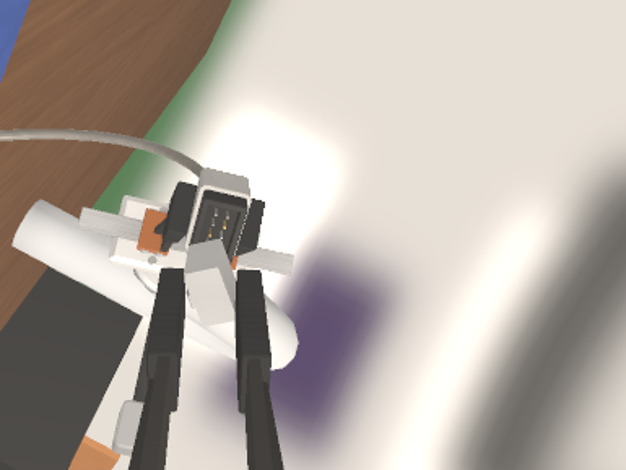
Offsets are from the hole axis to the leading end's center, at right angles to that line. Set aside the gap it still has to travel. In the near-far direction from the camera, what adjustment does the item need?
Move it nearer the camera.

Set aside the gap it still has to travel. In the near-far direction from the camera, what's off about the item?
It's too far from the camera.

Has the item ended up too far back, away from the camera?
Yes

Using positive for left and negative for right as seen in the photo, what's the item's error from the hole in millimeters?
+1 mm

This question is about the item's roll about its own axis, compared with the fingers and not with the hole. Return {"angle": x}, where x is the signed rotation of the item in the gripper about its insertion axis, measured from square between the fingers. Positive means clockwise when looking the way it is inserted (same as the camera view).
{"angle": -18}

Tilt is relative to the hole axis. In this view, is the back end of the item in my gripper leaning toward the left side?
Yes

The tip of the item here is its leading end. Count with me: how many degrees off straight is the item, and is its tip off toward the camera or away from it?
5 degrees, toward the camera.

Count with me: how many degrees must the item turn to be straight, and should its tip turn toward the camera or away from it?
5 degrees, away from the camera.

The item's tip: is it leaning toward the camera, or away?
toward

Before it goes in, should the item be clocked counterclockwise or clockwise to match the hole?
clockwise

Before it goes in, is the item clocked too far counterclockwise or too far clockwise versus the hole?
counterclockwise

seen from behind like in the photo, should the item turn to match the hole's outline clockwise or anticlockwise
clockwise
